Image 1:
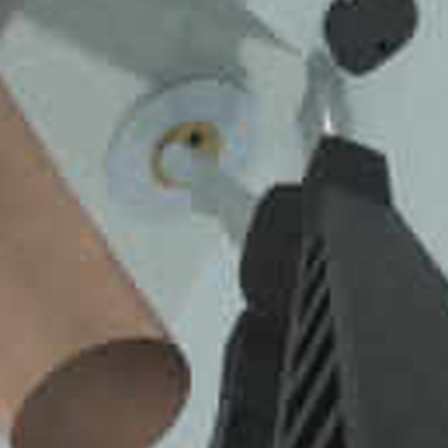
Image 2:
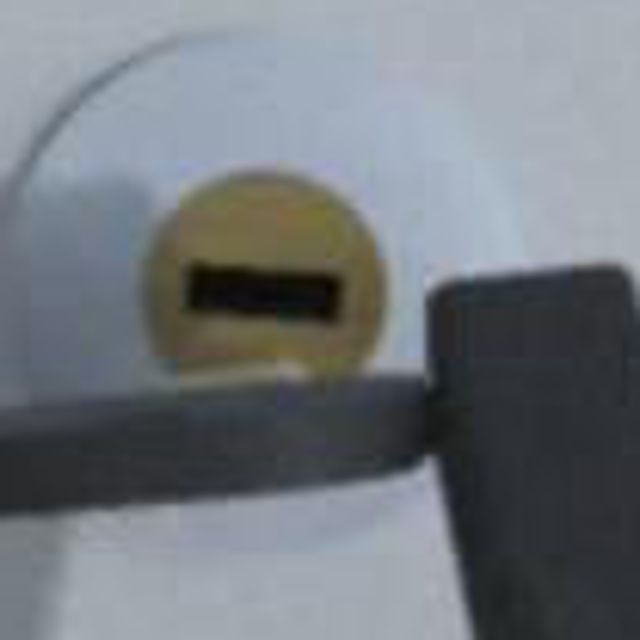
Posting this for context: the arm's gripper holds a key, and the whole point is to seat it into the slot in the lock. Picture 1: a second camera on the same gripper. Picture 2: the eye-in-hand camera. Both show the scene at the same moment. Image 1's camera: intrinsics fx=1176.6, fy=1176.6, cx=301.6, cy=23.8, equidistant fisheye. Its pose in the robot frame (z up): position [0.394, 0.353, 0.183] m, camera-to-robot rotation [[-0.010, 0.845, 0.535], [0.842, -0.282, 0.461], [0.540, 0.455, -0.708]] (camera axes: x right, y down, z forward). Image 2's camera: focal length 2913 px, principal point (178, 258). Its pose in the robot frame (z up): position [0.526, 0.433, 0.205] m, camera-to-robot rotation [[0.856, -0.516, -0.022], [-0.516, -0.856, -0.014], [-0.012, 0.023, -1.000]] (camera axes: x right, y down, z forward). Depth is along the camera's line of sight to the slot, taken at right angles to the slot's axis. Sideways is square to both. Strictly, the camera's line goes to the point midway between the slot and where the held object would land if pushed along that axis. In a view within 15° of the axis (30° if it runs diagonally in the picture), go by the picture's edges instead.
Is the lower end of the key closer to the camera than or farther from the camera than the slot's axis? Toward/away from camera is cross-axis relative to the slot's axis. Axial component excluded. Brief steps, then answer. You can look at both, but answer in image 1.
Tip at (166, 156), slot at (186, 154)
Gap along the axis ≈ 1.4 mm
Pushed straight in, it lands at (162, 151)
Its miss has a component of 17.2 px closer to the camera
Scale that way ≈ 3.98 px/mm
Offset = 17.2 / 3.98 = 4.3 mm
So: Closer
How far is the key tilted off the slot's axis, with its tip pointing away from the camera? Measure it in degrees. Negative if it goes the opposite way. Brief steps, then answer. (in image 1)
Tip at (166, 156)
30 mm back along its center line: (263, 236)
If it were straight, that would be at (253, 256)
The difference has a component of 7.9 px closer to the camera
At about 3.98 px/mm, that's 7.9 / 3.98 = 2.0 mm
Its rear end leans asin(2.0 / 30) = 4° that way, so its tip points farther from the camera
So: 4
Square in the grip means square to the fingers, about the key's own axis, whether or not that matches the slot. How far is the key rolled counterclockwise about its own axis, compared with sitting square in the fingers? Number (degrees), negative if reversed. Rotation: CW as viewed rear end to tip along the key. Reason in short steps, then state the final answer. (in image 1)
Across its tip, its midline runs from (164, 162) to (168, 149)
Square in the fingers, that would run from (164, 162) to (168, 149)
So it's rolled about 0°
So: 0
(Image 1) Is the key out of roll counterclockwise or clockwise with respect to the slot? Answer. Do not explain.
Counterclockwise
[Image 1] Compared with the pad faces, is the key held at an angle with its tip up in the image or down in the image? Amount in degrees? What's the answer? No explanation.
Down, 9 deg
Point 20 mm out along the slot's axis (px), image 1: (242, 217)
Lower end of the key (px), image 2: (268, 383)
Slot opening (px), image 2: (263, 293)
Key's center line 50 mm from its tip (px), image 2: (135, 464)
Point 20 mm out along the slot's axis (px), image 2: (270, 307)
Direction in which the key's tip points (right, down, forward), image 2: [0.14, -0.02, 0.99]
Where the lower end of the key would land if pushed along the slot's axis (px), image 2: (268, 382)
